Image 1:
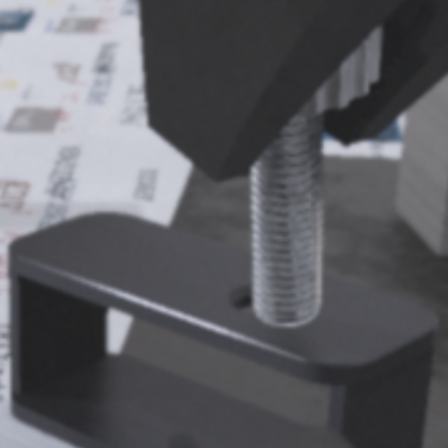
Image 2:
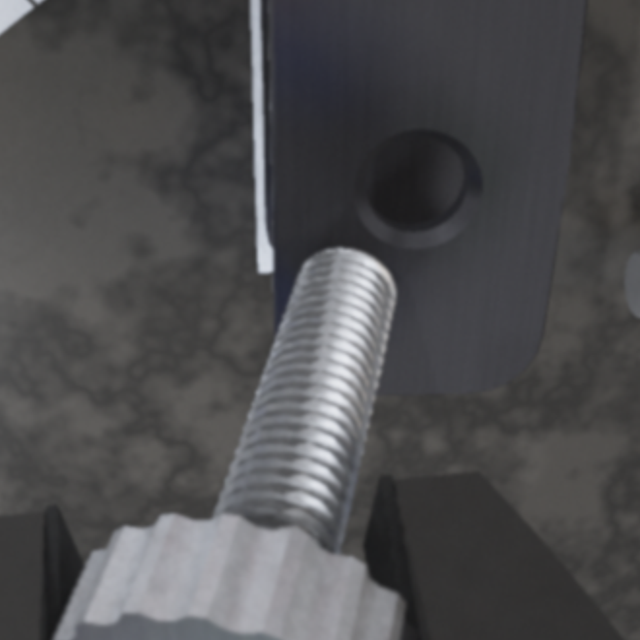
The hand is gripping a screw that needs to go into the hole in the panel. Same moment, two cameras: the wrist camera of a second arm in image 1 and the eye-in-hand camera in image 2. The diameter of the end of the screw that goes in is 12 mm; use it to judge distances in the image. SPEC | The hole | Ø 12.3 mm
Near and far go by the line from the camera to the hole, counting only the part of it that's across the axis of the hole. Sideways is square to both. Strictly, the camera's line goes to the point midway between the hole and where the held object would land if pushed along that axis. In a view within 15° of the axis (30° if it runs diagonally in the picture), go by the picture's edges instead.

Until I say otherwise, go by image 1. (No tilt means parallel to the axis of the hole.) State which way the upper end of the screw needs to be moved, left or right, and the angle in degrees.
Right, 3.2 degrees

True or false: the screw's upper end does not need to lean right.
false

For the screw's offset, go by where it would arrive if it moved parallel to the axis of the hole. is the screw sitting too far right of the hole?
yes

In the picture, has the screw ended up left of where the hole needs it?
No

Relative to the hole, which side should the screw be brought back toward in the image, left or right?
Left

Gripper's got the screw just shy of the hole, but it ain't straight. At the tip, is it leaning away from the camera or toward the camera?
Away

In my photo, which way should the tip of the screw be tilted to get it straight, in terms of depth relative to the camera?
Toward the camera

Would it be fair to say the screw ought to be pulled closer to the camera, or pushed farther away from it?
pushed
